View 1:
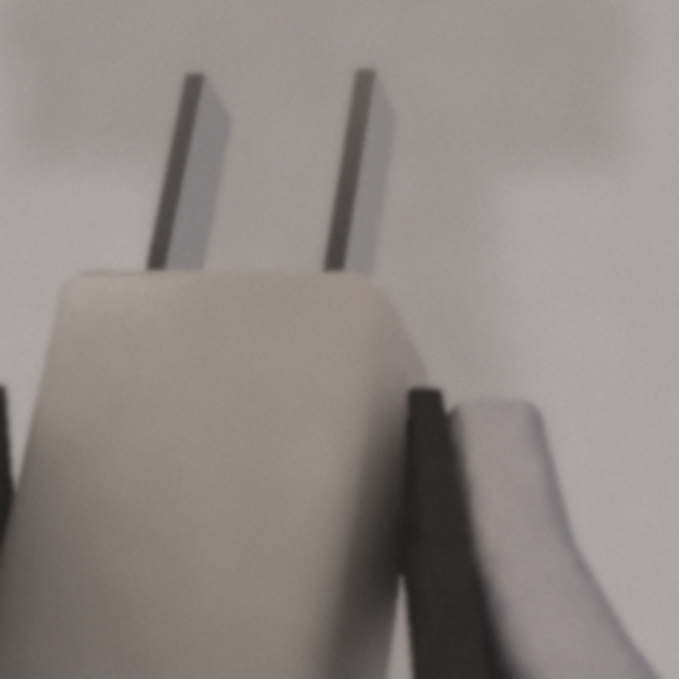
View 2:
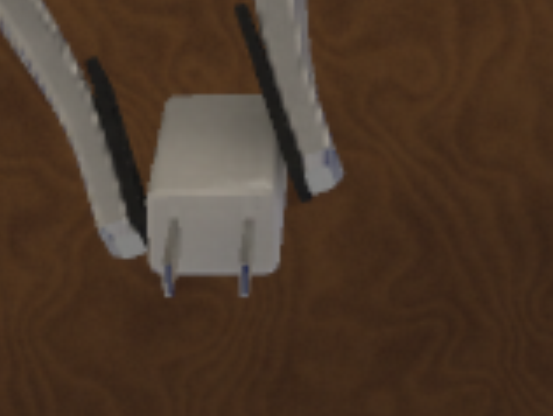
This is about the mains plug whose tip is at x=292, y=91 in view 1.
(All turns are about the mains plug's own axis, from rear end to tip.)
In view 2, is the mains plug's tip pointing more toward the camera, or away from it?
Toward
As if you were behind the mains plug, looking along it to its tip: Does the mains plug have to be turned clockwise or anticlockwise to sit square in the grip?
Clockwise
